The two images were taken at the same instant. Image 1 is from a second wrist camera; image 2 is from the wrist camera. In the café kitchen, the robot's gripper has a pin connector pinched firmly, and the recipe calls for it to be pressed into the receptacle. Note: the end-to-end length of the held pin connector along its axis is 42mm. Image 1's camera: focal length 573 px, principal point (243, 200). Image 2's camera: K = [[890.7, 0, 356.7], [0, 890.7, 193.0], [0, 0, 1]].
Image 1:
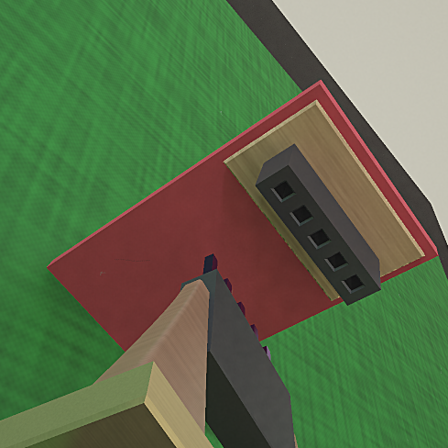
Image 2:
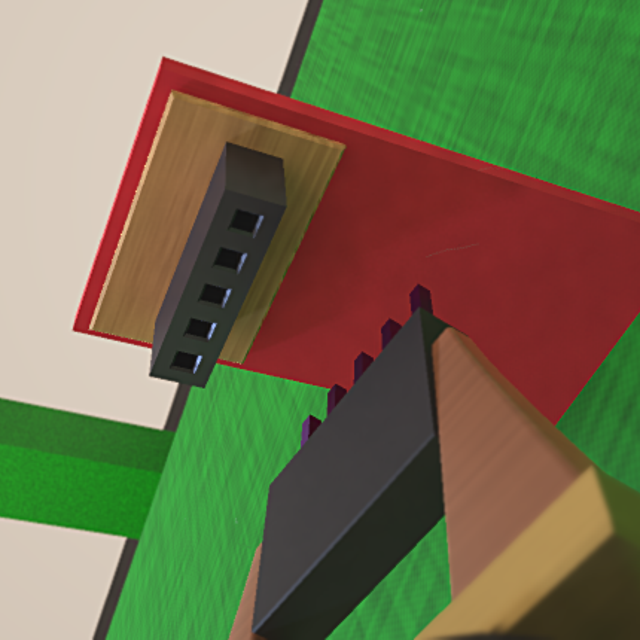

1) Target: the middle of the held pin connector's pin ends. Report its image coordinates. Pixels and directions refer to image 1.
(239, 306)
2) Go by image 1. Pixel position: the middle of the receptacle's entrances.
(319, 238)
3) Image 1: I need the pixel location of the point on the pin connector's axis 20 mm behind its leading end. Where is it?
(238, 358)
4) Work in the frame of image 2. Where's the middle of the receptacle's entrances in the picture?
(214, 296)
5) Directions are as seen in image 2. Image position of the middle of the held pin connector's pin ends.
(363, 359)
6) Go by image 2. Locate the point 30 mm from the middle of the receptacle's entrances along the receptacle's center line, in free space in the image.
(208, 432)
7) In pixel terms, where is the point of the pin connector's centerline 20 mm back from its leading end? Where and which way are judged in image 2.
(364, 439)
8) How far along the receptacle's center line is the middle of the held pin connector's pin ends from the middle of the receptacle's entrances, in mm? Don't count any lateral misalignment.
9 mm
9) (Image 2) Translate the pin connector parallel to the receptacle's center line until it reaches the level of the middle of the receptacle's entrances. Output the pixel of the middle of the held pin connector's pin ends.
(357, 323)
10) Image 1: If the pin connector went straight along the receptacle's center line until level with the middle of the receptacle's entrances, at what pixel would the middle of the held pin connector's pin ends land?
(245, 286)
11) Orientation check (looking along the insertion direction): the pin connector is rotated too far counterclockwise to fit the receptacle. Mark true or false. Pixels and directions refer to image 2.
False
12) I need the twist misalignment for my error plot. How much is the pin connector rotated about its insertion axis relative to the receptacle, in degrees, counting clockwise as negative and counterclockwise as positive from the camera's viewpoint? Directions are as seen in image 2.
-12°
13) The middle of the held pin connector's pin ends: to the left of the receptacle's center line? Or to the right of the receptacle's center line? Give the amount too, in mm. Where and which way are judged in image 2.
Right, 24 mm
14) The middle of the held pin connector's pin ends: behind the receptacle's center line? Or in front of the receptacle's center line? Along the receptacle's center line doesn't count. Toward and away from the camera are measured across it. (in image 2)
Behind
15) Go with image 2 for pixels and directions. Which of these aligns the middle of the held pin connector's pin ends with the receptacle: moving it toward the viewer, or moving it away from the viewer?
Toward
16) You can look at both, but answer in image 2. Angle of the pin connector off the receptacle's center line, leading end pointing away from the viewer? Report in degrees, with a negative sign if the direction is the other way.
8
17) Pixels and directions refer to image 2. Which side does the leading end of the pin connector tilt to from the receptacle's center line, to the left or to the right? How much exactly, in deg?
Right, 6 deg
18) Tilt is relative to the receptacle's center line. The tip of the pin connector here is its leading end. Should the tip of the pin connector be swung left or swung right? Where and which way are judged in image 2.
It should be swung left.
